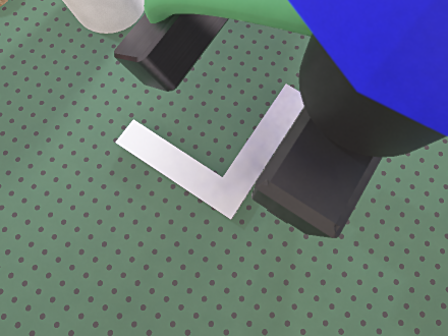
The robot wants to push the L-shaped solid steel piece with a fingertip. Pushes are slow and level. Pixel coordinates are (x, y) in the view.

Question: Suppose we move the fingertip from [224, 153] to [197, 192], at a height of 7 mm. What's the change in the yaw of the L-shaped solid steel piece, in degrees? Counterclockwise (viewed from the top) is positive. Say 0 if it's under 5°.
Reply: 0
